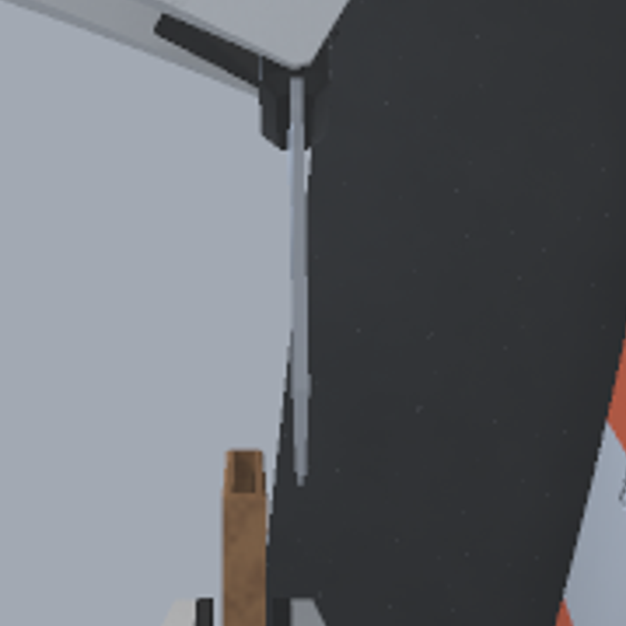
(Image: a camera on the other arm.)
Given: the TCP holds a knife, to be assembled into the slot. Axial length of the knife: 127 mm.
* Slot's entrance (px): (244, 470)
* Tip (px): (301, 481)
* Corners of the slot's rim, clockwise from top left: (235, 451), (254, 451), (256, 492), (232, 492)
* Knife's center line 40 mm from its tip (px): (295, 145)
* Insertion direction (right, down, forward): [0.00, 0.95, 0.30]
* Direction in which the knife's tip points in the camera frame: [0.01, 1.00, -0.01]
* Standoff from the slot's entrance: 2.0 mm
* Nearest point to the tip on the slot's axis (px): (244, 454)
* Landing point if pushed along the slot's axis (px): (300, 499)

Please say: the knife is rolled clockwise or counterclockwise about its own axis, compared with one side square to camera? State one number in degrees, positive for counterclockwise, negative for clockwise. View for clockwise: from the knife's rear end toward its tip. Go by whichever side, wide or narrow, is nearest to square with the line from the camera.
+1.1

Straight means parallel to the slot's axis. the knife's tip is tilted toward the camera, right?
yes

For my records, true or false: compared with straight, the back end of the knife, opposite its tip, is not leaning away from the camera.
False

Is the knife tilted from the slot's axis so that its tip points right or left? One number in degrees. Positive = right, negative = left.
+1.2

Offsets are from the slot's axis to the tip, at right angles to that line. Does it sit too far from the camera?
No.

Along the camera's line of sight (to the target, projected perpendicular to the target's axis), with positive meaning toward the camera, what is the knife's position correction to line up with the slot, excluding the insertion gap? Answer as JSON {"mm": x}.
{"mm": -15.5}

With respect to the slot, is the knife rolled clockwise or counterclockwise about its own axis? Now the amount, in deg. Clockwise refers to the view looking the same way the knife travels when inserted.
Clockwise, 1.7°
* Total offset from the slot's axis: 16.8 mm
